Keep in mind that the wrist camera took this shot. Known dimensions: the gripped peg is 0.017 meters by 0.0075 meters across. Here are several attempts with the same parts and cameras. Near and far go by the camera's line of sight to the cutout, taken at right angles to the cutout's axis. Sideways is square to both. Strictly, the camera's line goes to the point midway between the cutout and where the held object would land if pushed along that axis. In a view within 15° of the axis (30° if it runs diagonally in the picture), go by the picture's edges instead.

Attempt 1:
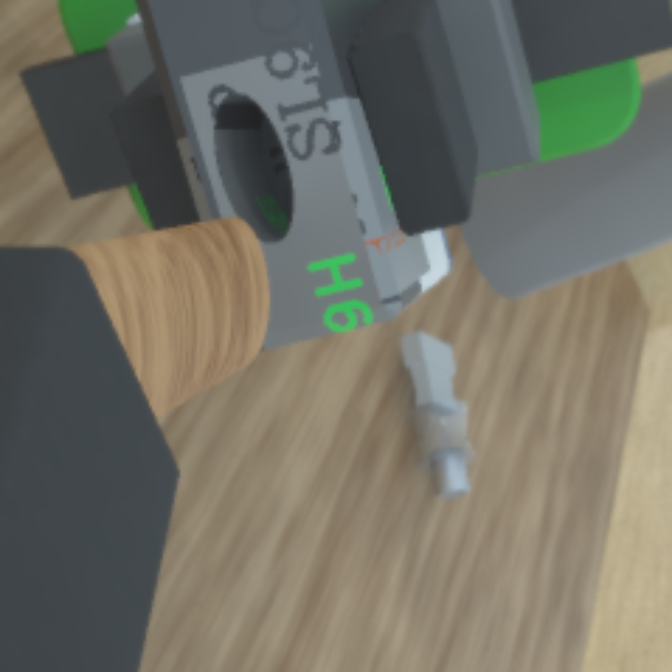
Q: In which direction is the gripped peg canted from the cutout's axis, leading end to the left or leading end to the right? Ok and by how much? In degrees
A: 0 degrees

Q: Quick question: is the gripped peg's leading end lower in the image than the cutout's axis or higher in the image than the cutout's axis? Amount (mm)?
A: 13 mm lower
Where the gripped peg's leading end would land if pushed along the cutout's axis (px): (262, 281)

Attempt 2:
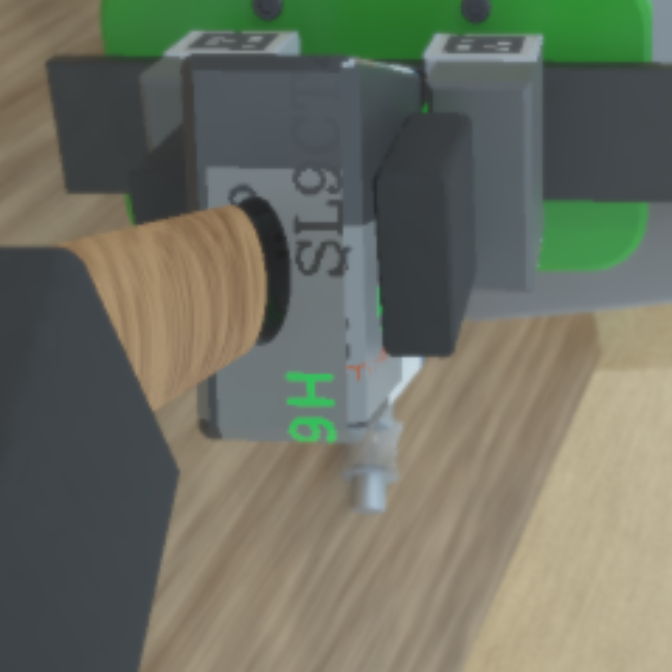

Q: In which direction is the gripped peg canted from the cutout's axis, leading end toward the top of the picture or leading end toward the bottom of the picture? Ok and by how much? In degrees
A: 0 degrees

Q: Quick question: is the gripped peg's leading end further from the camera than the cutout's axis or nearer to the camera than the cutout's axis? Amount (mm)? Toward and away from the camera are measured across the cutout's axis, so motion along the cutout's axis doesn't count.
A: 0 mm
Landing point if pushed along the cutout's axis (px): (256, 271)

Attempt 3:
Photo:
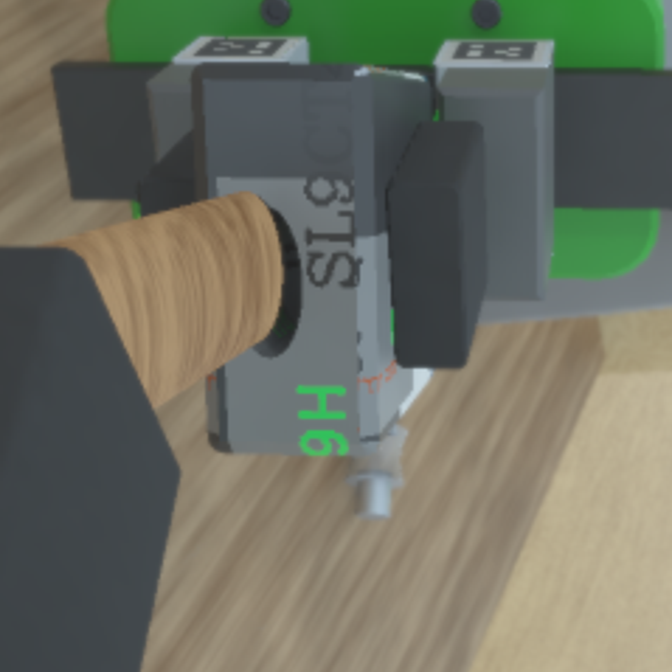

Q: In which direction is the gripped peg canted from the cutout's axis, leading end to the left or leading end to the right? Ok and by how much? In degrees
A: 1 degree right

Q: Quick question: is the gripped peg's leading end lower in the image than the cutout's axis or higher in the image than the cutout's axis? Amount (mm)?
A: 3 mm higher
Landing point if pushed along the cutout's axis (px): (266, 260)

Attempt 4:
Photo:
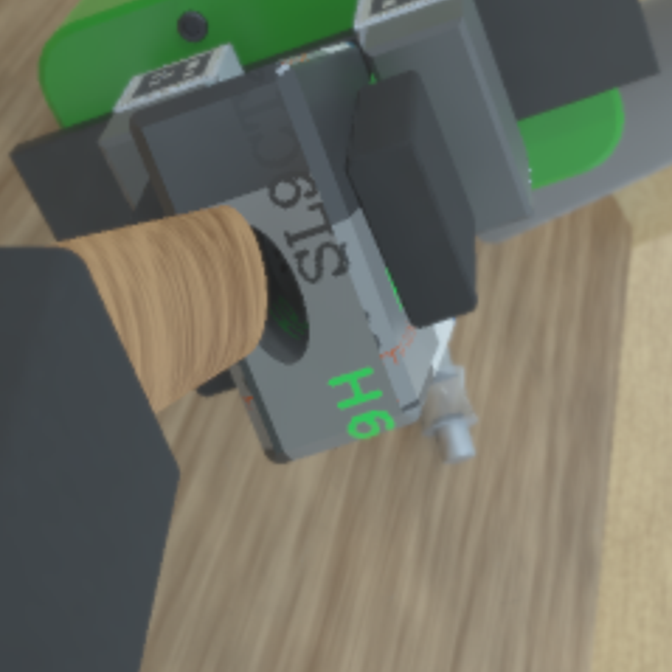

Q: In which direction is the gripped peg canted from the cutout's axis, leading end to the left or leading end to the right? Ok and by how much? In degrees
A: 2 degrees right

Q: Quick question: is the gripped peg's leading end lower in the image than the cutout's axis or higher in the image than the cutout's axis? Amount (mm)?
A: 4 mm higher
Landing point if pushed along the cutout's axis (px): (257, 261)

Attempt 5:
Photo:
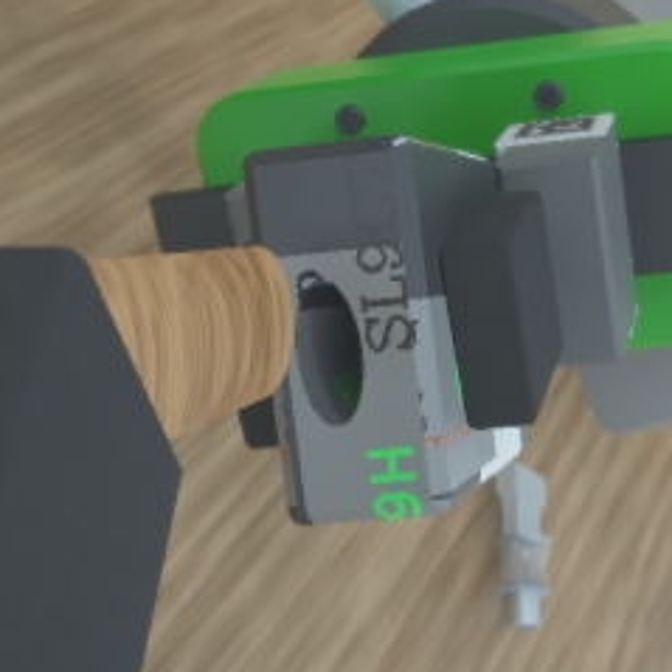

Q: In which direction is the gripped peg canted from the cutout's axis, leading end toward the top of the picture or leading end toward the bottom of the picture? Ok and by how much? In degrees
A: 2 degrees up

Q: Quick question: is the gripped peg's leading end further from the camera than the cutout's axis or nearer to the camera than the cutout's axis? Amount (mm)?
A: 3 mm further
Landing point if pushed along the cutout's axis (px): (296, 316)

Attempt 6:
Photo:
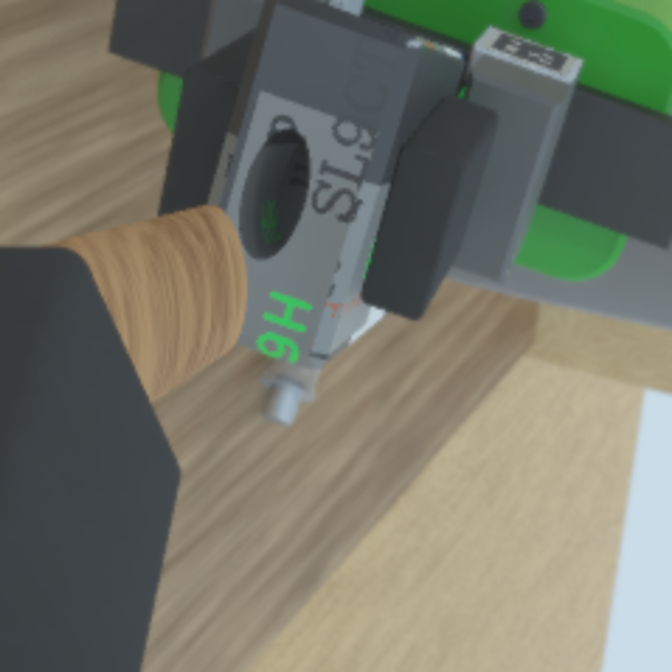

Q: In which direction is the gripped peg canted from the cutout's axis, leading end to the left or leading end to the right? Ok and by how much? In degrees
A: 2 degrees left

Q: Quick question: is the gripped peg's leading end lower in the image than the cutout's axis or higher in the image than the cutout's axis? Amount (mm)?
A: 8 mm lower
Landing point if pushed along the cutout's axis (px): (276, 255)

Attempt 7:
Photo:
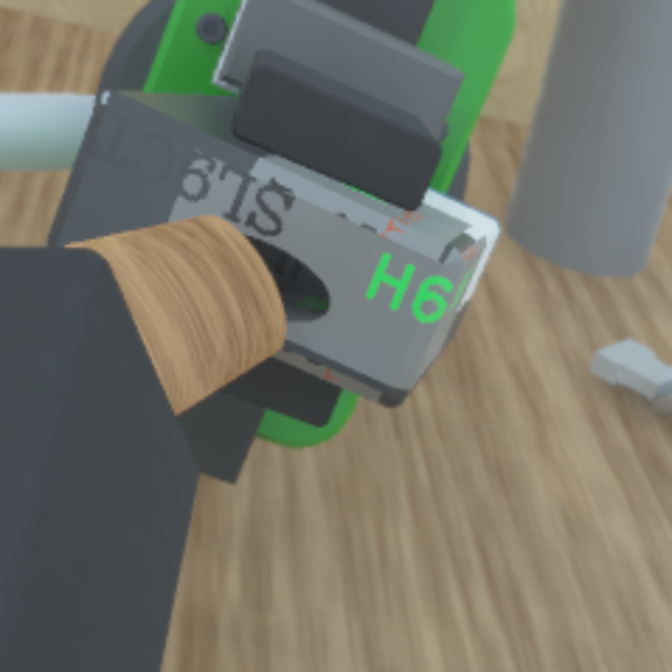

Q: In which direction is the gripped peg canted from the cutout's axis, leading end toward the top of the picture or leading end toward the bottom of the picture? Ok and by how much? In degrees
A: 0 degrees

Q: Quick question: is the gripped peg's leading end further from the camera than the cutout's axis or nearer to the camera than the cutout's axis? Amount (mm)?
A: 0 mm
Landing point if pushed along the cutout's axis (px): (256, 277)
